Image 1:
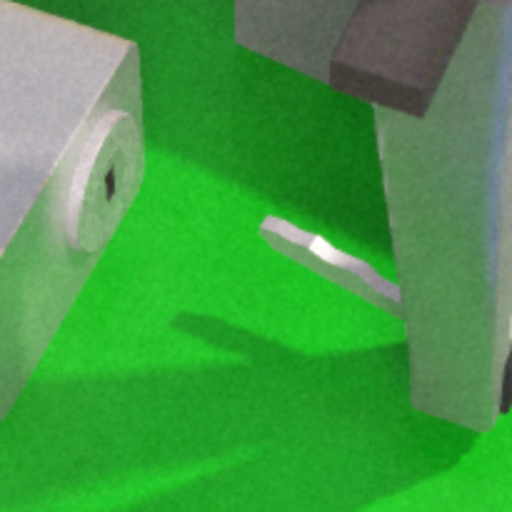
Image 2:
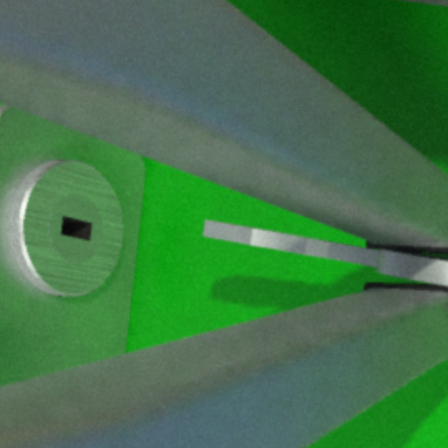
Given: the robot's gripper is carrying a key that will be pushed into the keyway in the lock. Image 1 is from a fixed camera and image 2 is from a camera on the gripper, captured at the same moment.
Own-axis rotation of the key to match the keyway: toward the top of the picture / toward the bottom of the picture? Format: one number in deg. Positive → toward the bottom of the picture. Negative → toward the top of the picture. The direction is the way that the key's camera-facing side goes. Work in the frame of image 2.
-6
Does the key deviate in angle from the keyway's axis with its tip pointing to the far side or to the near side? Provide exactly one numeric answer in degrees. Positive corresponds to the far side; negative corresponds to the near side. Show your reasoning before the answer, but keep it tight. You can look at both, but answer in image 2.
If it were straight, the key would be seen about 54° from end-on
It's seen about 62° from end-on
Its back end leans 62 - 54 = 8° to the far side, so its tip points to the near side
So: -8
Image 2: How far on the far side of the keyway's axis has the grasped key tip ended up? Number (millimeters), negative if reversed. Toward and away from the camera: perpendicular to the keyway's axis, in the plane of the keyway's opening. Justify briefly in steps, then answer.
Image 2: tip at (207, 228), keyway at (76, 228)
Image 1: tip at (263, 224), keyway at (109, 184)
Let g be the gap along the axis, d the offset away from image 2's camera, and s the offset downward in image 2
s ≈ -1.1 mm
In image 2 it looks 19.1 mm out along the axis: 0.75 g + 0.67 d = 19.1
In image 1 it looks 25.7 mm out along the axis: 0.95 g + 0.27 d - 0.16 s = 25.7
Solving: g = 27.5 mm, d = -2.3 mm
So: -2.3
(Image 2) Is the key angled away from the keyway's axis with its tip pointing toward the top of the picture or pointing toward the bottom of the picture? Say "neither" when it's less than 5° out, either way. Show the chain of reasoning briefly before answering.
Tip at (207, 228)
30 mm back along its center line: (379, 258)
If it were straight, that would be at (371, 235)
The difference has a component of 23.2 px toward the bottom of the picture
At about 6.16 px/mm, that's 23.2 / 6.16 = 3.8 mm
Its back end leans asin(3.8 / 30) = 7° that way, so its tip points toward the top of the picture
So: Up
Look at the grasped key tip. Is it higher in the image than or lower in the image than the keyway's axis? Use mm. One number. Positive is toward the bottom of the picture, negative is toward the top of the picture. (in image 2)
-1.1
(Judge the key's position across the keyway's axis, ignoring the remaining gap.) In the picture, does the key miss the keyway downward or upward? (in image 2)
It misses upward in the picture.
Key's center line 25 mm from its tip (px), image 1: (395, 297)
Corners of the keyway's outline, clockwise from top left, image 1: (113, 163), (115, 191), (106, 205), (104, 177)
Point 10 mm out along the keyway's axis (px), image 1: (165, 203)
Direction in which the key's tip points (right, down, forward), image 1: [-0.87, -0.49, 0.06]
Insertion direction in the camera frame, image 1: [-0.93, -0.34, 0.14]
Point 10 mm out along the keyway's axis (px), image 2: (125, 230)
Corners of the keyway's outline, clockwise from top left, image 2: (62, 215), (92, 222), (90, 241), (60, 234)
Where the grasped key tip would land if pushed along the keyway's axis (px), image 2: (68, 222)
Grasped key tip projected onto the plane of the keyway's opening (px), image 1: (111, 172)
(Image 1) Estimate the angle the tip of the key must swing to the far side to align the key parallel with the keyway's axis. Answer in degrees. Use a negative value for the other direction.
+3
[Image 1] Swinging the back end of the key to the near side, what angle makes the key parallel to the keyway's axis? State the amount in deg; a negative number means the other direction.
+3
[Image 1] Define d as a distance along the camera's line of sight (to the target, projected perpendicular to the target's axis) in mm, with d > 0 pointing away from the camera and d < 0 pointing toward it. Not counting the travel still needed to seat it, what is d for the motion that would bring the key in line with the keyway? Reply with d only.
1.1
